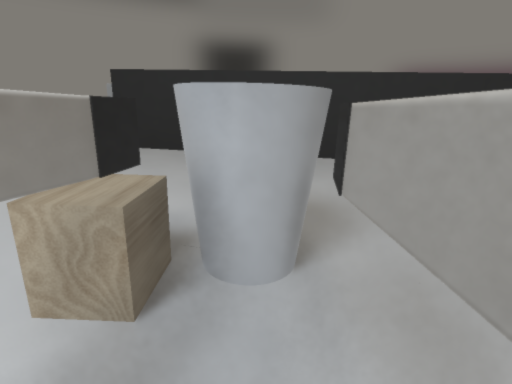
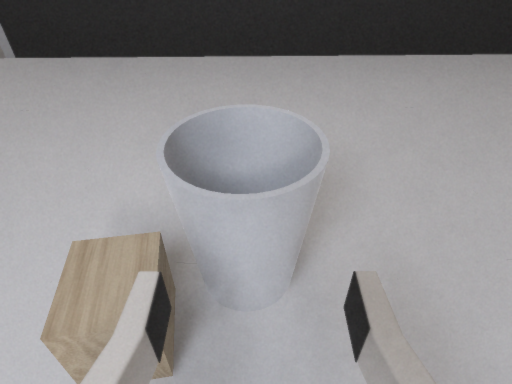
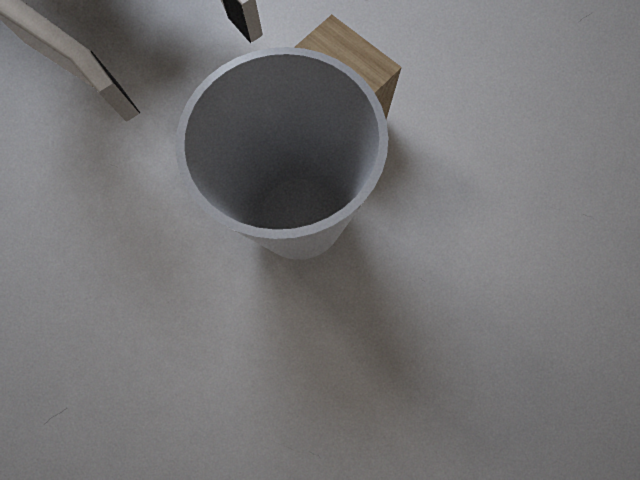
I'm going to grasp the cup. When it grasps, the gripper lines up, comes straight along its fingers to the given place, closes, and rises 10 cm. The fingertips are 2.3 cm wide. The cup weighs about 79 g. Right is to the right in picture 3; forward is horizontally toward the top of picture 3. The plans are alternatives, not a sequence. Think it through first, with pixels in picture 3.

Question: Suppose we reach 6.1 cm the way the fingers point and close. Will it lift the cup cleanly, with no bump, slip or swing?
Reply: Open fingertips: (199, 194) and (321, 110)
Their height above the table: 8.4 cm
Way in: a finger hits the cup at (294, 64).
Answer: No

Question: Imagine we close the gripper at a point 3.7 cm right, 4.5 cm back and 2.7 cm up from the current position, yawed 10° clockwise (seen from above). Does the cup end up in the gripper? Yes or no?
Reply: Open fingertips: (167, 147) and (328, 72)
Their height above the table: 11.1 cm
Way in: a finger hits the cup at (305, 48).
Answer: No

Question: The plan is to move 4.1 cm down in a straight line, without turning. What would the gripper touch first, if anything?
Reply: Path of the gripper's tip: (188, 61) to (214, 111)
Height above the table: 8.4 cm to 4.3 cm
Nothing is in the way.
Answer: Nothing

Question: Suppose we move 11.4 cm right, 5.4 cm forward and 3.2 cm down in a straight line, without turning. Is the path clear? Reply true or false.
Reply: Path of the gripper's tip: (188, 61) to (404, 21)
Height above the table: 8.4 cm to 5.2 cm
After 8.4 cm, a finger hits the wooden block at (277, 64).
Answer: false

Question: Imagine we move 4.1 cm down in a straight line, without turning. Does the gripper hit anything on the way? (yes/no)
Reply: Path of the gripper's tip: (188, 61) to (214, 112)
Height above the table: 8.4 cm to 4.3 cm
Nothing is in the way.
Answer: no
